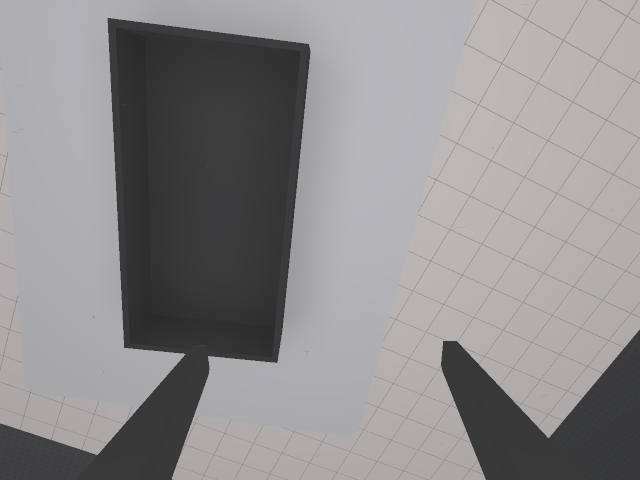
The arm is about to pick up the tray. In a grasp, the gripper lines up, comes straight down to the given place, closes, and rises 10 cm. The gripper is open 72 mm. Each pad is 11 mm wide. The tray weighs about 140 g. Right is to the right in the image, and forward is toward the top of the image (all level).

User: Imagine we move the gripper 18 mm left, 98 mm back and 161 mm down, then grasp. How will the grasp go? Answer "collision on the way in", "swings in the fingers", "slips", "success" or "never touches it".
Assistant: collision on the way in

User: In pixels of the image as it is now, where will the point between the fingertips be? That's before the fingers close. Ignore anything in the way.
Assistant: (297, 336)

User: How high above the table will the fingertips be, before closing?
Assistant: 13 mm

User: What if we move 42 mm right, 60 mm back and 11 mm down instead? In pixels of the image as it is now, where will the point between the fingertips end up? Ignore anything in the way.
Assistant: (433, 470)

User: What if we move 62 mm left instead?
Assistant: (124, 354)

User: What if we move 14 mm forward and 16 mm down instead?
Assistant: (324, 290)

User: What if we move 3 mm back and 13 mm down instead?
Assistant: (324, 339)

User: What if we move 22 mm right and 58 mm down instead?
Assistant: (372, 275)

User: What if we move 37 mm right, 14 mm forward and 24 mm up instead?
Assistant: (479, 366)

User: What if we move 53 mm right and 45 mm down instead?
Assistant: (451, 288)
